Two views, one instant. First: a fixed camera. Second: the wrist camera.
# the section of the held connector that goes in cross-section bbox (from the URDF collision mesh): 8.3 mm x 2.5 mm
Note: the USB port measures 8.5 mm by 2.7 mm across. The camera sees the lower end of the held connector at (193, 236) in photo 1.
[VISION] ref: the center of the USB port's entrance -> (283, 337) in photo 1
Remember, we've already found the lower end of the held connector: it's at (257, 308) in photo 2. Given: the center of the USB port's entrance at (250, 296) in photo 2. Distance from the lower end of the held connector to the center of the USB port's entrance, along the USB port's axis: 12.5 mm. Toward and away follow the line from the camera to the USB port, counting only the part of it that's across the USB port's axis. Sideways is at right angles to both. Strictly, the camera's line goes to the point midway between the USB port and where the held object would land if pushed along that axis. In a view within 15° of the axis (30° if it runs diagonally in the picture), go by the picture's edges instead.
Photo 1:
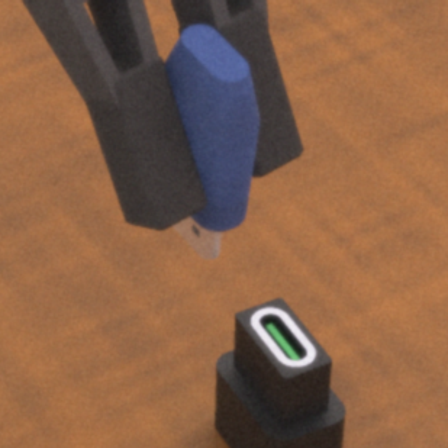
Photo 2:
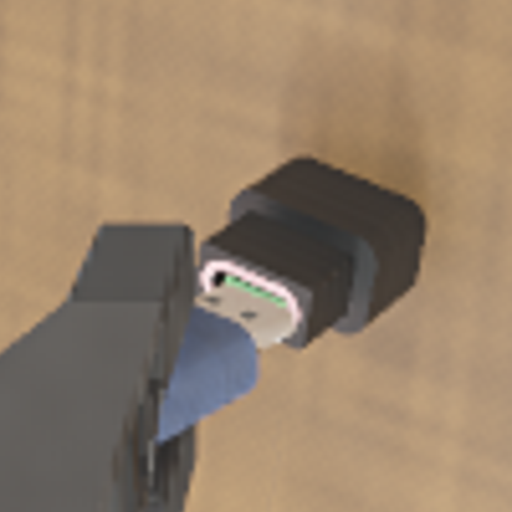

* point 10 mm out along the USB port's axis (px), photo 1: (286, 271)
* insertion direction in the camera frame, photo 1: [0.03, 0.67, 0.74]
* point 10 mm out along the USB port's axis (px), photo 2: (186, 342)
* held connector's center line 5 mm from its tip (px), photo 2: (216, 330)
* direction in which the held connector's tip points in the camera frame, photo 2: [0.59, -0.15, 0.80]
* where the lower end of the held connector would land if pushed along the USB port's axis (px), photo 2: (335, 251)
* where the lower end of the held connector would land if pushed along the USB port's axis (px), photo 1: (191, 318)

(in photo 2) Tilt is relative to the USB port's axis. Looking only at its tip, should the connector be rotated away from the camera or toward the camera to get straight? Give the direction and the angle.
Away from the camera, 5°

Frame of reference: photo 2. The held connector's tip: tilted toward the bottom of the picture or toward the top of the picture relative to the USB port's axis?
down

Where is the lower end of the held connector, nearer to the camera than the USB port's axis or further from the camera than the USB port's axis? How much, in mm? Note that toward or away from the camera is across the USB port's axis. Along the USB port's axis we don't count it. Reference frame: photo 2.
11 mm nearer

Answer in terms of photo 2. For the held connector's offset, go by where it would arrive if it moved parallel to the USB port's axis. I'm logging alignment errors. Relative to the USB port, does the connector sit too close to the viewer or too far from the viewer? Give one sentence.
It sits too close to the viewer.

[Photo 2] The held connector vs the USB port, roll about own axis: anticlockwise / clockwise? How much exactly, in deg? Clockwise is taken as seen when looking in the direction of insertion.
8 deg anticlockwise

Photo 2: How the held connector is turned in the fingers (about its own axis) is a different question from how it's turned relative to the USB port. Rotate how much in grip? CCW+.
+3°

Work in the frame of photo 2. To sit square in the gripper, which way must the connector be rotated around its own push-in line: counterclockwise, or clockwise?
It must be rotated counterclockwise, by 3 degrees.
